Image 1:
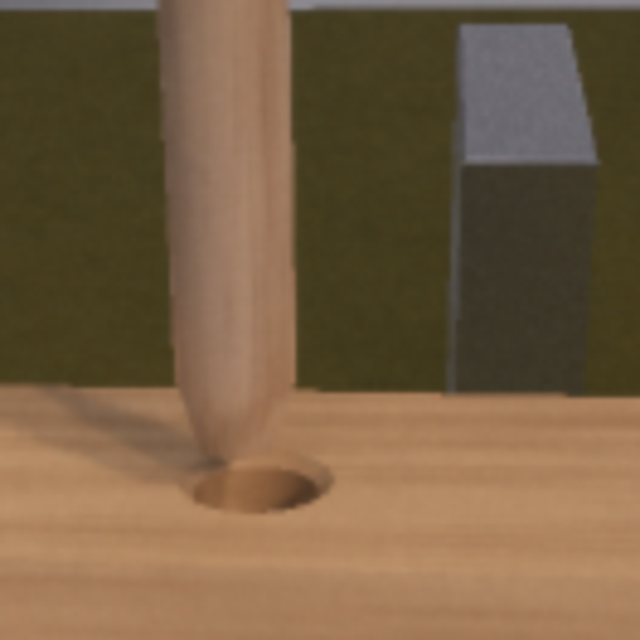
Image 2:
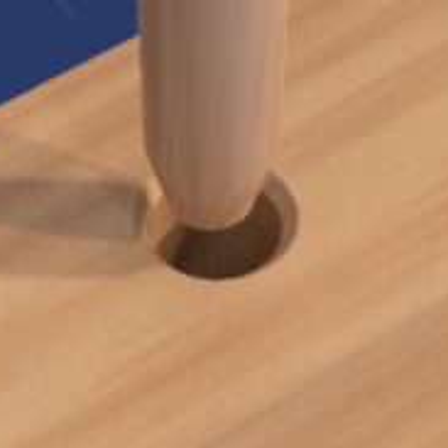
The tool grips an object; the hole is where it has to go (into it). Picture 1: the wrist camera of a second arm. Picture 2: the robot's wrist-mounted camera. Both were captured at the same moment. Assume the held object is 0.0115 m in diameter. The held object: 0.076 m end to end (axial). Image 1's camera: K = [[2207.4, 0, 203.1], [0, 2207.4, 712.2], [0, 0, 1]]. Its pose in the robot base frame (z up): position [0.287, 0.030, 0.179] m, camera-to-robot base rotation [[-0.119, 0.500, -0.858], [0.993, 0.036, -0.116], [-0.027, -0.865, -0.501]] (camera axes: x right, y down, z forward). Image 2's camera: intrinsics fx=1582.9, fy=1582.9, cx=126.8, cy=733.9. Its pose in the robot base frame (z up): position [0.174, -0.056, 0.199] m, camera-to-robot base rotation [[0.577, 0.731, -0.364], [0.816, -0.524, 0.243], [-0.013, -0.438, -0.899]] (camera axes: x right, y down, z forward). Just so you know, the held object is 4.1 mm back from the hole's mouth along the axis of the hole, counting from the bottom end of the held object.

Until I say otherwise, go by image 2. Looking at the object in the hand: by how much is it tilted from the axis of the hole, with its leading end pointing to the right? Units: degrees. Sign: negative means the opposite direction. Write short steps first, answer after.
Leading end at [210, 197]
10 mm back along its center line: [211, 106]
If it were straight, that would be at [214, 107]
The difference has a component of 3.2 px to the left
At about 12.19 px/mm, that's 3.2 / 12.19 = 0.3 mm
Its upper end leans asin(0.3 / 10) = 2° that way, so its leading end points to the right
=> 2
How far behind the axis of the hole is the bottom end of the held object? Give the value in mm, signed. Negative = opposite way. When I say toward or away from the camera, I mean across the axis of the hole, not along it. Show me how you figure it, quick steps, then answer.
Image 2: leading end at [210, 197], hole at [215, 216]
Image 1: leading end at [238, 445], hole at [255, 480]
Let g be the gap along the axis, d the offset away from image 2's camera, and s the offset to the right in image 2
s ≈ -0.5 mm
In image 2 it looks 1.6 mm out along the axis: 0.7 g + 0.72 d = 1.6
In image 1 it looks -1.6 mm across the axis (right is positive): 0.7 d + 0.71 s = -1.6
Solving: g = 4.1 mm, d = -1.8 mm
=> -1.8
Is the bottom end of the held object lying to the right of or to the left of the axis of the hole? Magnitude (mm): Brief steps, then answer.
Leading end at [210, 197], hole at [215, 216]
Gap along the axis ≈ 4.1 mm
Pushed straight in, it lands at [208, 231]
Its miss has a component of 5.8 px to the left
Scale that way ≈ 11.08 px/mm
Offset = 5.8 / 11.08 = 0.5 mm
=> Left, 0.5 mm
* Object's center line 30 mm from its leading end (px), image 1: [227, 130]
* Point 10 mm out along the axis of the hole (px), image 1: [254, 383]
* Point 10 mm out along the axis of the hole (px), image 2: [219, 130]
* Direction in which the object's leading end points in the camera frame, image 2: [0.04, 0.45, 0.89]
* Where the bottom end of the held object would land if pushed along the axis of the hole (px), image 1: [238, 484]
